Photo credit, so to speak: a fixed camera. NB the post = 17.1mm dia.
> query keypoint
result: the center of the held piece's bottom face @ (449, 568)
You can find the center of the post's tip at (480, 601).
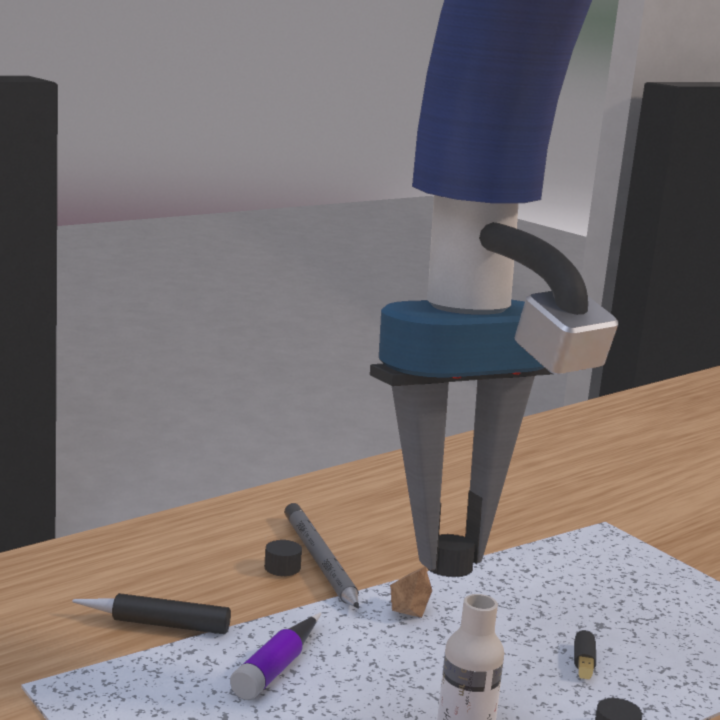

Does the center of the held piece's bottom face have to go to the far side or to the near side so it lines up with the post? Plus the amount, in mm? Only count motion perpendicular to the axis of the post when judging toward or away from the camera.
Near side, 26 mm
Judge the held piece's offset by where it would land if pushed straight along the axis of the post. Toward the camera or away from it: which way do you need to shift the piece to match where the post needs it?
Toward
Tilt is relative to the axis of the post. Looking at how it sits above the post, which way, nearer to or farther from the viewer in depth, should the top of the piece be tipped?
Toward the viewer
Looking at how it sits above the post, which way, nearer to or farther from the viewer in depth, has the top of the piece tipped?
Away from the viewer
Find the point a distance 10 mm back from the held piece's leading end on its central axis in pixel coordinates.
(450, 550)
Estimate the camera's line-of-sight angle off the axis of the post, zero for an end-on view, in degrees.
62°
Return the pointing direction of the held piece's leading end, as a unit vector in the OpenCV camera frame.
[-0.05, 0.97, 0.22]
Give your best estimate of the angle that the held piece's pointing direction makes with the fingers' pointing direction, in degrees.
0°
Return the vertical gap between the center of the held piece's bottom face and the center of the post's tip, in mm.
3 mm
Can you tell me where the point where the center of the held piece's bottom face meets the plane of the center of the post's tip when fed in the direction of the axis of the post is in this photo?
(449, 573)
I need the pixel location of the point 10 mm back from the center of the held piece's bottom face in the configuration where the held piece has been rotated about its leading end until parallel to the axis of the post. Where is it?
(451, 551)
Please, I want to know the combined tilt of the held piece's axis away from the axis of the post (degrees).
5°
